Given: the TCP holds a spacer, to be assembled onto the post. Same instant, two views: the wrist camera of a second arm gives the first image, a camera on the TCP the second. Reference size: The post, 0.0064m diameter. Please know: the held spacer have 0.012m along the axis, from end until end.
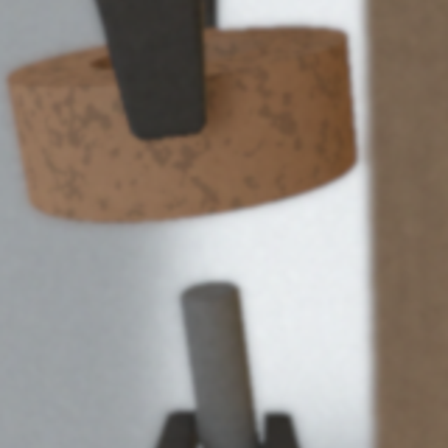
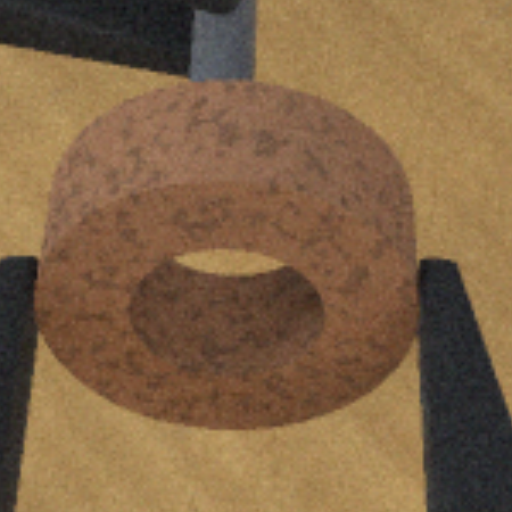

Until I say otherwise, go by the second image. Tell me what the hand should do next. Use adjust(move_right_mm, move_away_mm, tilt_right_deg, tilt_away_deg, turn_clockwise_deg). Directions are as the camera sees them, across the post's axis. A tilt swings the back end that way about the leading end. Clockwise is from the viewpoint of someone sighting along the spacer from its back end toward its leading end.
adjust(-1.6, 0.2, 0, 0, 0)
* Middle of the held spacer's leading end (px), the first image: (194, 178)
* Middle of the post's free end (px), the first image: (209, 288)
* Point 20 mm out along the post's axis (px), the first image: (181, 86)
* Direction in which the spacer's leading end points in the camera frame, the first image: [0.11, 0.92, 0.39]
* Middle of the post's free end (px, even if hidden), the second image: (219, 130)
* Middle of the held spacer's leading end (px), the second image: (232, 213)
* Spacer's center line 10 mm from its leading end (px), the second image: (227, 298)
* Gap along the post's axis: 11 mm
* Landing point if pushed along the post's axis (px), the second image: (236, 130)
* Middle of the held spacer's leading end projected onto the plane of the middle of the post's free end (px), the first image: (209, 283)
